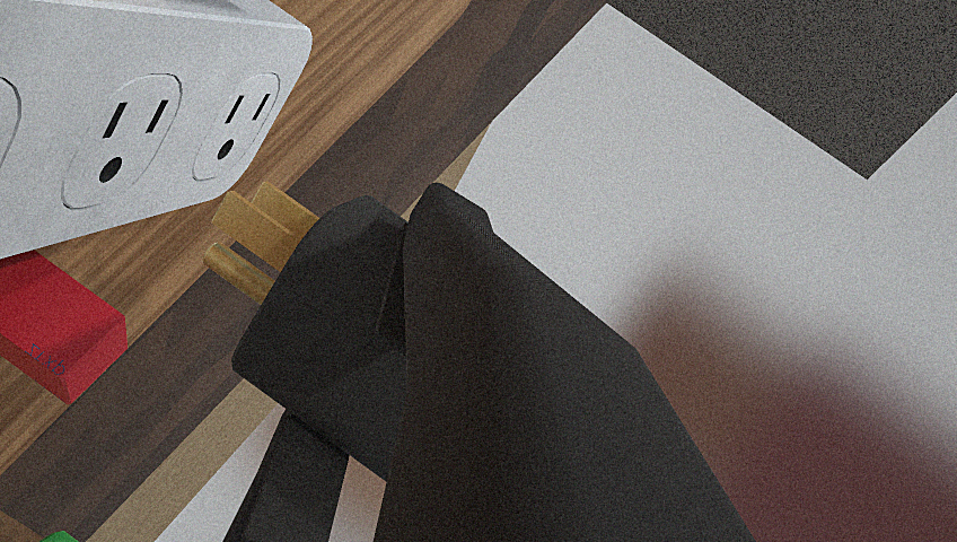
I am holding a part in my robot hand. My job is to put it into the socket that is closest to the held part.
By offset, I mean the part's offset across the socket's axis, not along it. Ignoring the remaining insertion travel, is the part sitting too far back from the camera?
No.
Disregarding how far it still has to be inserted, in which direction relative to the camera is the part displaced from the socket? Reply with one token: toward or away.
toward
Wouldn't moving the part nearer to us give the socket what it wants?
No
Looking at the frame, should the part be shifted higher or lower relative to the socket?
Higher
